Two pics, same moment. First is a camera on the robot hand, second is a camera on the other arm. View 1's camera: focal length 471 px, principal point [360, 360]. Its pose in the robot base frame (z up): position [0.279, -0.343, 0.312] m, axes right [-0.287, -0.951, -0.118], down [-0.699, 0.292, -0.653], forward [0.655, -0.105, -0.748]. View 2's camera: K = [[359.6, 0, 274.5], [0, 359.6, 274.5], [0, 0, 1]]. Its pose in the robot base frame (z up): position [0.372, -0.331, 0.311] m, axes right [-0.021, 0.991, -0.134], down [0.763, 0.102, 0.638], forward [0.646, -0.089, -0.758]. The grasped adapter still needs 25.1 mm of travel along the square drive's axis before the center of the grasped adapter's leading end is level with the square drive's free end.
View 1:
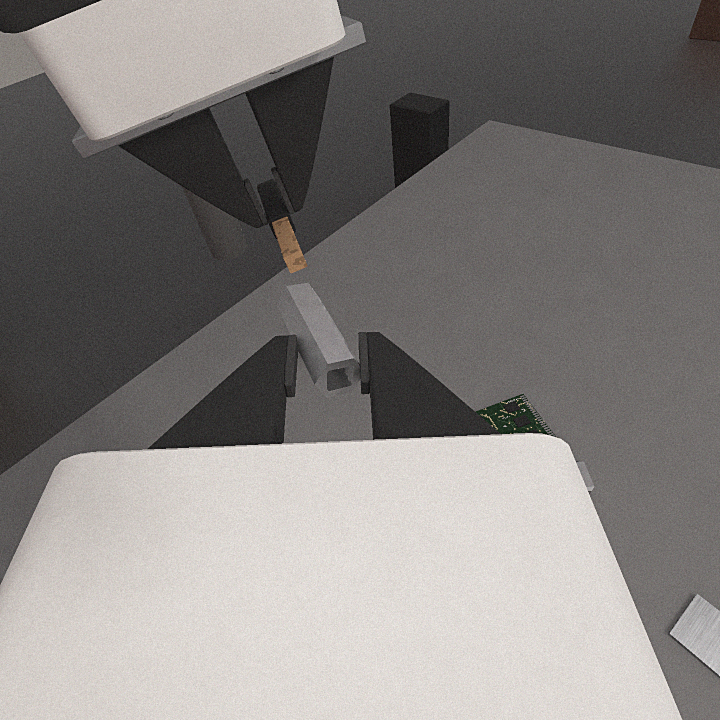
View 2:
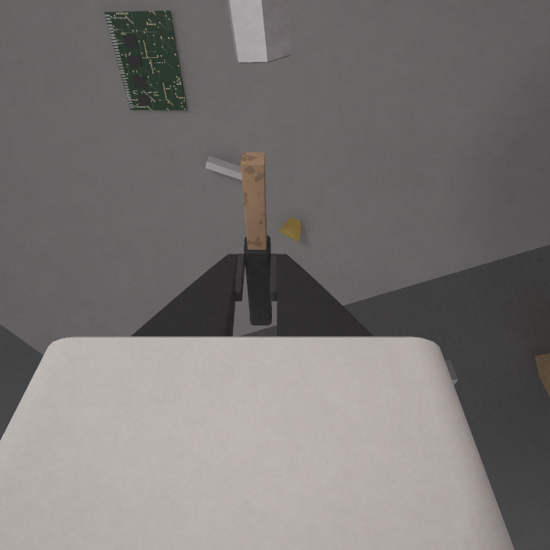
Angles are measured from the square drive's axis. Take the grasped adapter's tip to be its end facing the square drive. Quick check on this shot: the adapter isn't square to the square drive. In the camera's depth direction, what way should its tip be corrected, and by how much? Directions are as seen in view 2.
Away from the camera, 6°
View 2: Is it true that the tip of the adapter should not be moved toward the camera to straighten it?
Yes
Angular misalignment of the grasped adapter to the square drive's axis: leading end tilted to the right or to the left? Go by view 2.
right
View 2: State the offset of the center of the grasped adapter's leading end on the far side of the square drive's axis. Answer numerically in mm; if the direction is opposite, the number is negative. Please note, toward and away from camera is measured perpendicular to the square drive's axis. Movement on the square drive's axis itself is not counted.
-1.4
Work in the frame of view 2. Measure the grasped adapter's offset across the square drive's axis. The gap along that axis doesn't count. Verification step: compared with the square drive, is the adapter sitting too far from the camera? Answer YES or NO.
NO
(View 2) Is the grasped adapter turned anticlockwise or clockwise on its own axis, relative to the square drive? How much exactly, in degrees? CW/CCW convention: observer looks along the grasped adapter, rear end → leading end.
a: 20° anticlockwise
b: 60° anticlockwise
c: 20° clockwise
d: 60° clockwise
c
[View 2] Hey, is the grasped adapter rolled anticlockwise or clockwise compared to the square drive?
clockwise
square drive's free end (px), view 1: [295, 262]
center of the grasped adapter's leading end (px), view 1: [297, 300]
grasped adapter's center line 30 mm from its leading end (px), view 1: [332, 364]
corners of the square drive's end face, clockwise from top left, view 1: [283, 257], [300, 250], [307, 266], [290, 273]
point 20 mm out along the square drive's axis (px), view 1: [306, 290]
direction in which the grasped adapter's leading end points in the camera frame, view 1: [-0.38, -0.62, 0.68]
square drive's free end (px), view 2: [252, 158]
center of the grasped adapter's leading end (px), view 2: [262, 56]
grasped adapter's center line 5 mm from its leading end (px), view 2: [260, 28]
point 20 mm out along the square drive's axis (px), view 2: [248, 79]
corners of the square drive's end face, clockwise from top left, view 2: [241, 152], [264, 152], [264, 165], [240, 165]
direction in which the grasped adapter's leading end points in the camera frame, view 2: [0.10, 0.73, 0.68]
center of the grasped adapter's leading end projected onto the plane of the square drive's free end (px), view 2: [265, 160]
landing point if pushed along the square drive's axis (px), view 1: [285, 263]
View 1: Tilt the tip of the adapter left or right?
Right
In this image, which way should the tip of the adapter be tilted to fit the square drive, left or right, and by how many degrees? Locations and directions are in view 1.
Right, 6 degrees
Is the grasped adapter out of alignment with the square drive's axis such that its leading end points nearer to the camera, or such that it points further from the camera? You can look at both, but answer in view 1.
nearer
